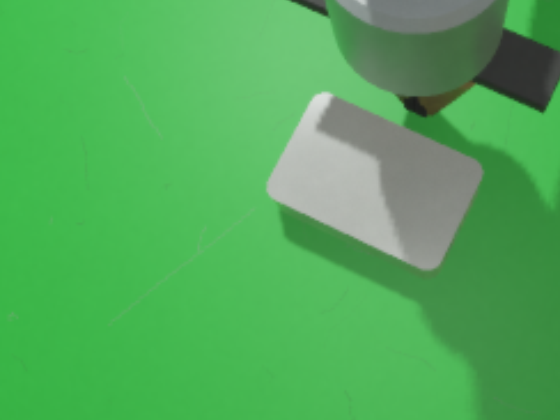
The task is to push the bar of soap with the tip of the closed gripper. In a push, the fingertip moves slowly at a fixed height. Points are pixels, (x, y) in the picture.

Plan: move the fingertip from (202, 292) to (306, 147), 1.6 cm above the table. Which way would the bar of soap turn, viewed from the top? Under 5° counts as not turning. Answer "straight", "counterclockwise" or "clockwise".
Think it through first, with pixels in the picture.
In the picture, it goes mostly up.
The center of mass is at (376, 186).
The push's line passes left of the center of mass.
Pushing up, left of the center of mass, turns it clockwise.
Answer: clockwise
